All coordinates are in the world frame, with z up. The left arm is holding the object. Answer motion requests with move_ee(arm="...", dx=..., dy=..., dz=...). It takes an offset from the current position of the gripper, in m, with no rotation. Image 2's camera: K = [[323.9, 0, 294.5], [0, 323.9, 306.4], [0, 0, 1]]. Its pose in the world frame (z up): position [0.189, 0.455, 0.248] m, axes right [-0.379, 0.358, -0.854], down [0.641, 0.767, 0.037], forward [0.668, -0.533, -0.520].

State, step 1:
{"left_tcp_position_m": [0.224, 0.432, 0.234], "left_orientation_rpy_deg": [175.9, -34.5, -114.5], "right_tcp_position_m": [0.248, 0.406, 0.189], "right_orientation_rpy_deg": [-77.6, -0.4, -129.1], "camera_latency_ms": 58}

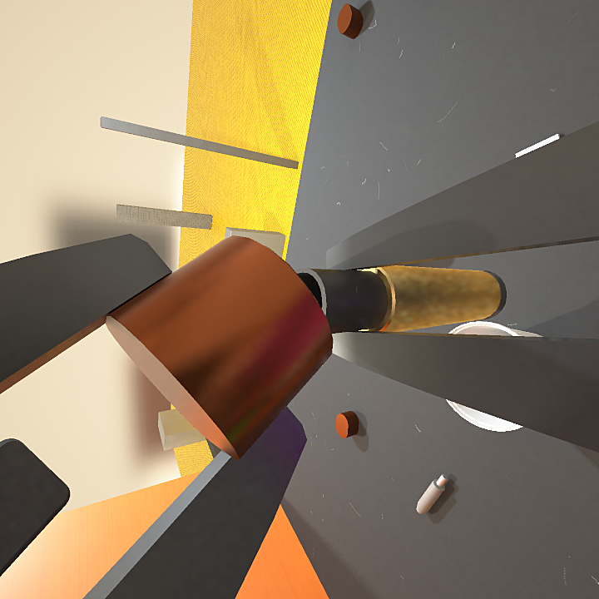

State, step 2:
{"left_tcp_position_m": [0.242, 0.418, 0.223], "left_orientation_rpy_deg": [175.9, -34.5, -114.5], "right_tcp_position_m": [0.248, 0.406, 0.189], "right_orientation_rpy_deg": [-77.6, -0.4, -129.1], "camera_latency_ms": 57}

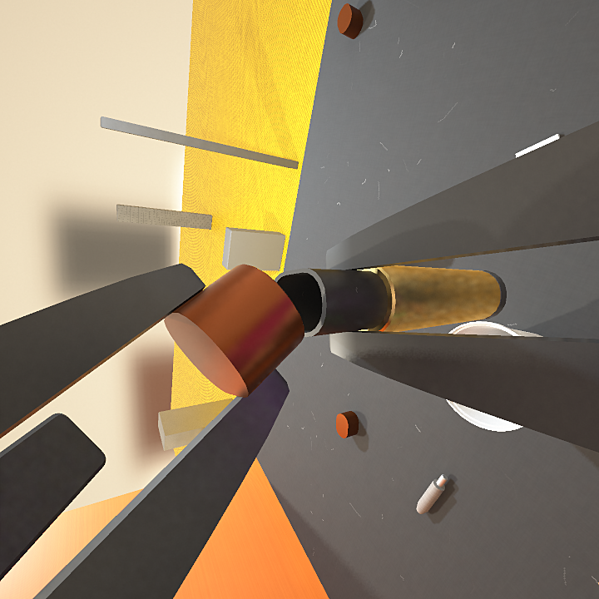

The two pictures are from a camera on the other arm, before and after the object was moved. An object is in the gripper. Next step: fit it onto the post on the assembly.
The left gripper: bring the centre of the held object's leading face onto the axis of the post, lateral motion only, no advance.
move_ee(arm="left", dx=0.003, dy=-0.004, dz=0.001)
